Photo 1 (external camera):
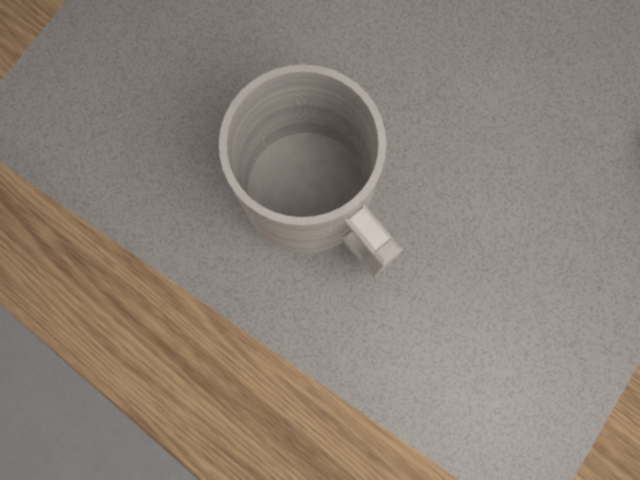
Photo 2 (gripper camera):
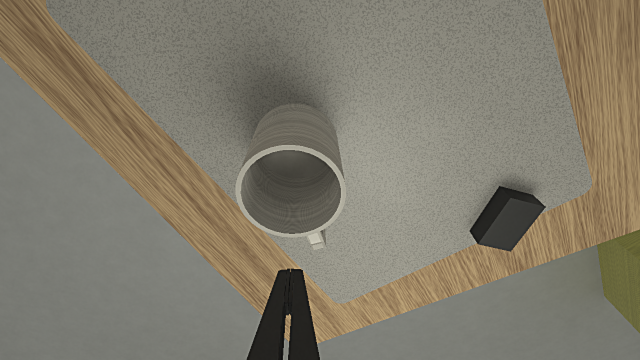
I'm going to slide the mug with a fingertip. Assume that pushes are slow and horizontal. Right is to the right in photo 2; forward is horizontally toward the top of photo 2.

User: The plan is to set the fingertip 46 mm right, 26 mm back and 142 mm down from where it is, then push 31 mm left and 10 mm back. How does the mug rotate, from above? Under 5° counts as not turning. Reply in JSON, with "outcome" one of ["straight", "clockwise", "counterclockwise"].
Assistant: {"outcome": "straight"}
